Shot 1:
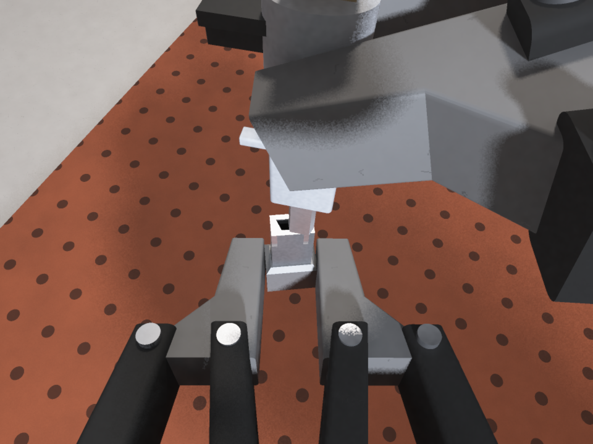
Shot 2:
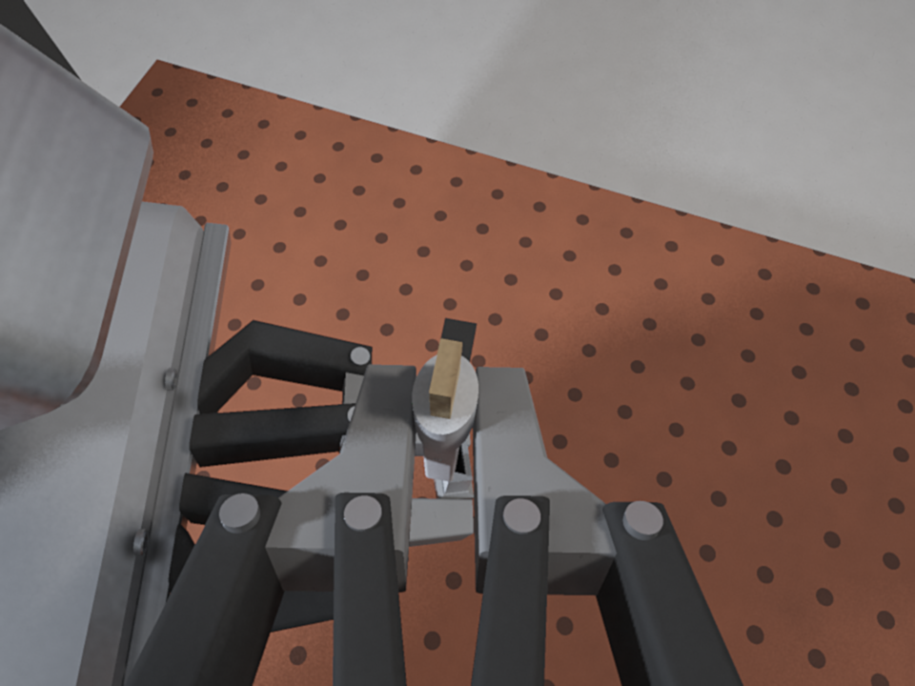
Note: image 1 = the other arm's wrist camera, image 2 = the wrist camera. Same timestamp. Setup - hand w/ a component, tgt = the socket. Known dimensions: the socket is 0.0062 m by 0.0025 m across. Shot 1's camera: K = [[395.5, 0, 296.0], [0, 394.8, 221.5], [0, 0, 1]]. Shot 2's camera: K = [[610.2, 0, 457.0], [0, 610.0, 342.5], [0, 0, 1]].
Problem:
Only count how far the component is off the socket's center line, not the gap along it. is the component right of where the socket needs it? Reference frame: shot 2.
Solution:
no

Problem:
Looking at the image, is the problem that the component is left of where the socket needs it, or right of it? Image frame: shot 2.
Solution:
It's left of it.

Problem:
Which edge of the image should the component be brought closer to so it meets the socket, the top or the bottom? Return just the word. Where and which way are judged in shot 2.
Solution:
top

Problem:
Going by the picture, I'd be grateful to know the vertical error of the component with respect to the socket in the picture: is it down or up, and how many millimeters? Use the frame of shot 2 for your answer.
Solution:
Down, 1.7 mm

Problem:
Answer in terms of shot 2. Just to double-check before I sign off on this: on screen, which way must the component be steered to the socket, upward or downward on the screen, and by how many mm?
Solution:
Upward, 1.7 mm

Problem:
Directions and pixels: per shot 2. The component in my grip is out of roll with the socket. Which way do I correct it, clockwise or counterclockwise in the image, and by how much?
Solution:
Counterclockwise, by 18°.

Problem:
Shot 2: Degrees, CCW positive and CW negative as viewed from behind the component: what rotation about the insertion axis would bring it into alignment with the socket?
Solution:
18°

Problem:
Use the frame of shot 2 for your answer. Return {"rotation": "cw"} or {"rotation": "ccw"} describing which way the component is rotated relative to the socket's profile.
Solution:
{"rotation": "cw"}

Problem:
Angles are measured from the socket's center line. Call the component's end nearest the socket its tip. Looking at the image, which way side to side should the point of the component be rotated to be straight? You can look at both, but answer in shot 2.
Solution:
Left
